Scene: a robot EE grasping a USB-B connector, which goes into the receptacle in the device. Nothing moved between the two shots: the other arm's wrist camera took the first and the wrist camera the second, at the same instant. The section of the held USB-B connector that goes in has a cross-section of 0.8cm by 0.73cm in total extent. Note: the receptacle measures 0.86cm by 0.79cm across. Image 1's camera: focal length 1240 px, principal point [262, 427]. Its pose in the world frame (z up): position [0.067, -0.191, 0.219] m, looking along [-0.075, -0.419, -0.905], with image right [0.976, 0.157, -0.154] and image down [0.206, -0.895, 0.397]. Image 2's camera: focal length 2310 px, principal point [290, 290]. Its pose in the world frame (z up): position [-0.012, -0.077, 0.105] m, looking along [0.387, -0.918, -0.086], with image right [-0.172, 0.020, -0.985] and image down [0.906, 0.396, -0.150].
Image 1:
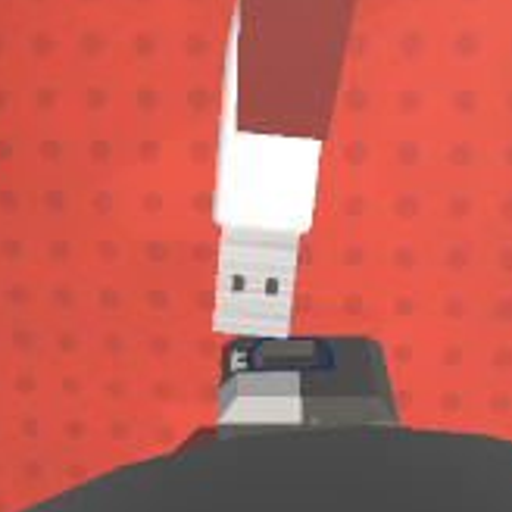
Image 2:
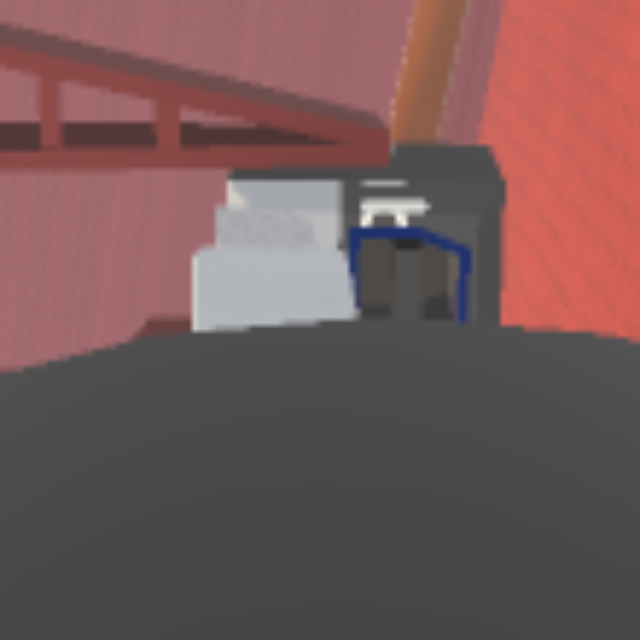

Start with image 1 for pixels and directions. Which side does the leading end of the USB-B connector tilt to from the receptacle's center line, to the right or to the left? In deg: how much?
5.8 degrees left
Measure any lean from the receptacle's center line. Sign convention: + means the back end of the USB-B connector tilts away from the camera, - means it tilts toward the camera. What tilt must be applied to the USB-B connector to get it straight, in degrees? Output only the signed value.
-2.8
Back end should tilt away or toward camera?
toward
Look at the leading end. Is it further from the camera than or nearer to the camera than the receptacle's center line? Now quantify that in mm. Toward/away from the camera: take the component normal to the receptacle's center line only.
11.3 mm nearer
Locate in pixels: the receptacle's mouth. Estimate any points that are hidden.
[289, 353]
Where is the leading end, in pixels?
[250, 324]
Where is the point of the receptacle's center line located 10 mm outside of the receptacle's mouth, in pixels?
[290, 274]
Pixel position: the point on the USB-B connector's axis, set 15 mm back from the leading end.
[263, 189]
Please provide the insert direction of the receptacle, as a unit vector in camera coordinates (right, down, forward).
[0.00, 0.89, 0.45]
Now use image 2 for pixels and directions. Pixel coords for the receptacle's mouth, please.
[408, 291]
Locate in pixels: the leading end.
[264, 256]
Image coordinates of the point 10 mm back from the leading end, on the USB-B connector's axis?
[268, 302]
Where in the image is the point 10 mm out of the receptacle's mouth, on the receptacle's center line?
[413, 323]
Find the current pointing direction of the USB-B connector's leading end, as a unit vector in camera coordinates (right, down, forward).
[-0.04, -0.34, 0.94]
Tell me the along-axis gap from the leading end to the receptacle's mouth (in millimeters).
8.3
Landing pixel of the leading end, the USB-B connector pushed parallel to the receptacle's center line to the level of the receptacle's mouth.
[266, 232]
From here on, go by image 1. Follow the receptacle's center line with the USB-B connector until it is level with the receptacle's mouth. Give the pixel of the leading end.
[250, 393]
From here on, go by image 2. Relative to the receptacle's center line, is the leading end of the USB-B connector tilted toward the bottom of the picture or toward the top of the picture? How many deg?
5.9 degrees up
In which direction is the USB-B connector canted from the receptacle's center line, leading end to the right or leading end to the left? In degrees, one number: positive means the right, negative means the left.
-2.7
